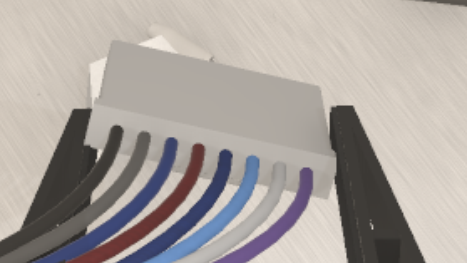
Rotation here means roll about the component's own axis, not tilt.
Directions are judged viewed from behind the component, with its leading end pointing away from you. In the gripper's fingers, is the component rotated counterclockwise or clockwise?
clockwise

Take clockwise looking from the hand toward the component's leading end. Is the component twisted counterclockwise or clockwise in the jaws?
clockwise

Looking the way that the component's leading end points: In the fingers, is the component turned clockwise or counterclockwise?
clockwise
